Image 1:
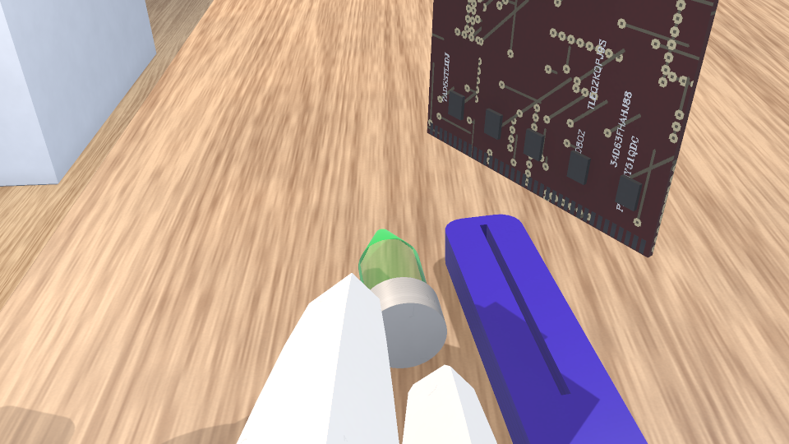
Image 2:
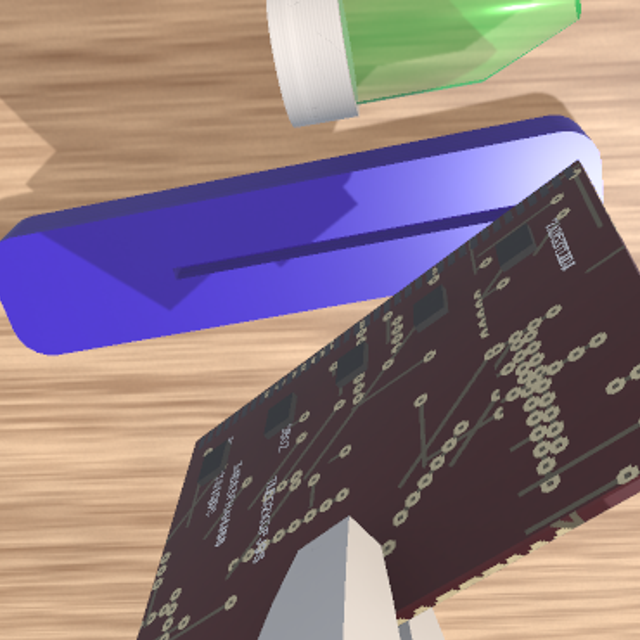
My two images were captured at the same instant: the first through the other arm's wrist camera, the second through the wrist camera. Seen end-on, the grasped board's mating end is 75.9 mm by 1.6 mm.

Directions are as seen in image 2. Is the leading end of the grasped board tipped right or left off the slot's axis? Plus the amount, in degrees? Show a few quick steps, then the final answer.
Leading end at x=370, y=318
30 mm back along its center line: x=366, y=430
If it were straight, that would be at x=370, y=419
The difference has a component of 4.4 px left
At about 7.93 px/mm, that's 4.4 / 7.93 = 0.6 mm
Its tail end leans asin(0.6 / 30) = 1° that way, so its leading end points right
Answer: 1° right
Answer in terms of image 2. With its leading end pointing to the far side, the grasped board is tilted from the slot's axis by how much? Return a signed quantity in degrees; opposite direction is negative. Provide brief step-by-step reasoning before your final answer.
If it were straight, the grasped board would be seen about 25° from end-on
It's seen about 28° from end-on
Its tail end leans 28 - 25 = 3° to the far side, so its leading end points to the near side
Answer: -3
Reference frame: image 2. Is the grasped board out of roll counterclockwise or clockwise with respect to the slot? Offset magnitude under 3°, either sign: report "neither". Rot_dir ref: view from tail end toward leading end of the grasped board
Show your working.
Across its leading end, its midline runs from x=206, y=438 to x=570, y=170
Matched to the slot, that would run from x=146, y=354 to x=609, y=279
So it's rolled about 29° counterclockwise
Answer: counterclockwise
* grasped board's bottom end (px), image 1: x=525, y=186
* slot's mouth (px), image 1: x=518, y=296
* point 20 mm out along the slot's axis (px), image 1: x=522, y=237
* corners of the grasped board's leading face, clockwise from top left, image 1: x=430, y=135, x=434, y=133, x=646, y=252, x=641, y=255
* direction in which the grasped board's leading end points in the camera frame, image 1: [-0.02, 0.83, 0.55]
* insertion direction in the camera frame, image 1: [0.04, 0.84, 0.54]
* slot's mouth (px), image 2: x=369, y=238
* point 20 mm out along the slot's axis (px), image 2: x=369, y=279
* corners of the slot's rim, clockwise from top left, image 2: x=176, y=267, x=569, y=194, x=570, y=207, x=180, y=279
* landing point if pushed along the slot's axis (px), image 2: x=369, y=238
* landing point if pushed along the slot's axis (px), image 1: x=518, y=296
